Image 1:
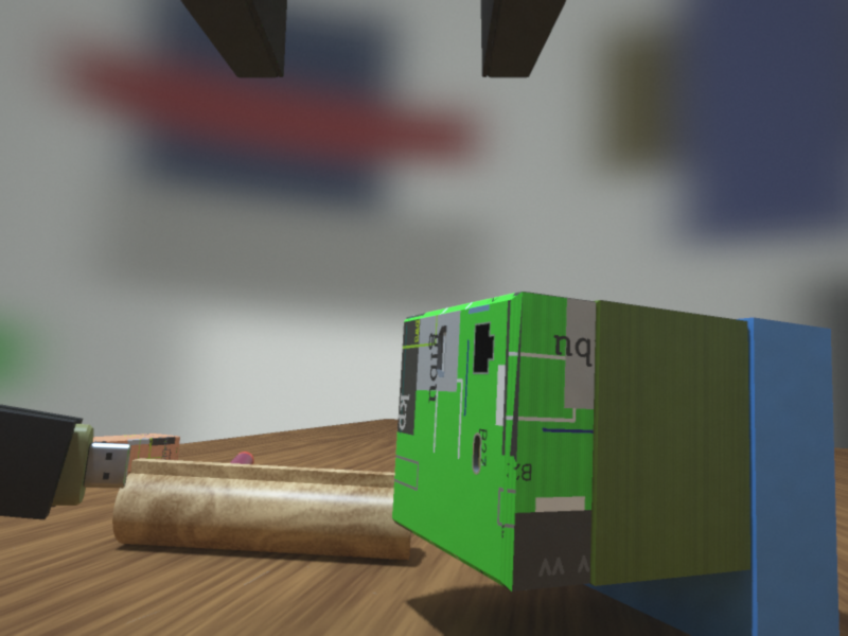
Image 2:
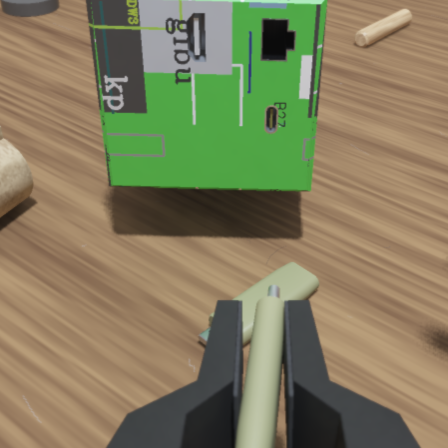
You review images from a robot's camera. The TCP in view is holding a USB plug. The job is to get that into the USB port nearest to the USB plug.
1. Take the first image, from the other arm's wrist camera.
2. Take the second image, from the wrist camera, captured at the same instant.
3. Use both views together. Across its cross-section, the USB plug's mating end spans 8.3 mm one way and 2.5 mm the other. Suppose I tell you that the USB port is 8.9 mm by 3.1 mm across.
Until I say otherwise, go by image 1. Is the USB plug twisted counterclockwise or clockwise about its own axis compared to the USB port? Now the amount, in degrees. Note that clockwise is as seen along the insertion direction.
counterclockwise, 2°
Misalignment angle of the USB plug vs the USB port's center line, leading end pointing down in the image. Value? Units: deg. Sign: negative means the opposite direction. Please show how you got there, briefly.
Leading end at [127, 466]
10 mm back along its center line: [68, 464]
If it were straight, that would be at [67, 466]
The difference has a component of 2.0 px up in the image
At about 5.59 px/mm, that's 2.0 / 5.59 = 0.4 mm
Its back end leans asin(0.4 / 10) = 2° that way, so its leading end points down in the image
Final answer: 2
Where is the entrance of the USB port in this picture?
[476, 453]
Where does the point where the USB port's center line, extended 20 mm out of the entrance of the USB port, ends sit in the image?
[401, 452]
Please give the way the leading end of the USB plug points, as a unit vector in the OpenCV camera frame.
[0.94, 0.12, 0.32]
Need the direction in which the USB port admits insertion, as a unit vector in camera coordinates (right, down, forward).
[0.90, 0.10, 0.41]
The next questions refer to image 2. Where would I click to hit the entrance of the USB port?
[271, 119]
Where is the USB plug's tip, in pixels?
[274, 298]
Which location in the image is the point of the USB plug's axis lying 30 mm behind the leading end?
[260, 411]
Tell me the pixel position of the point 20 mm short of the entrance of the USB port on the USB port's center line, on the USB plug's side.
[272, 152]
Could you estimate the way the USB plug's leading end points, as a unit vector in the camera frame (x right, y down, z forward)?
[0.10, -0.55, 0.83]
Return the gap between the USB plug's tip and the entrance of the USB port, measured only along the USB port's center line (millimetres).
76.8 mm
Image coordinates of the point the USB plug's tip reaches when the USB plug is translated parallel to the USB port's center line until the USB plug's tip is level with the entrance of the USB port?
[270, 128]
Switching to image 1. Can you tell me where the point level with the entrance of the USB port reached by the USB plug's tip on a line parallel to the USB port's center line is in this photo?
[476, 465]
